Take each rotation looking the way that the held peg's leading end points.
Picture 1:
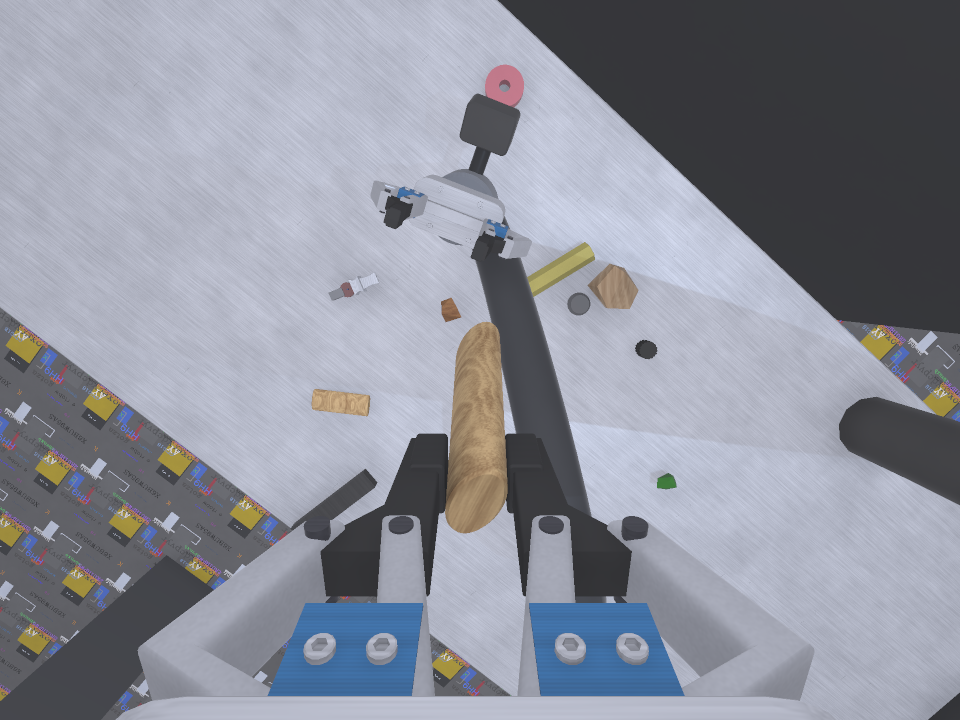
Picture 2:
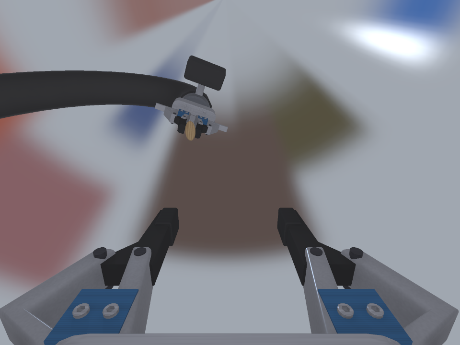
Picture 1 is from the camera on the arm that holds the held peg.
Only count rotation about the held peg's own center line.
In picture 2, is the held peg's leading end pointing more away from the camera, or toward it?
Toward

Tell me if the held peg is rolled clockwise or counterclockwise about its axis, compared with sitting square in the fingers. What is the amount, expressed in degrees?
Clockwise, 19°

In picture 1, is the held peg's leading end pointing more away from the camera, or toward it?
Away

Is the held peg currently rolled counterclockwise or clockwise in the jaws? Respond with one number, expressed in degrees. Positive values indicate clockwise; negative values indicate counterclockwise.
19
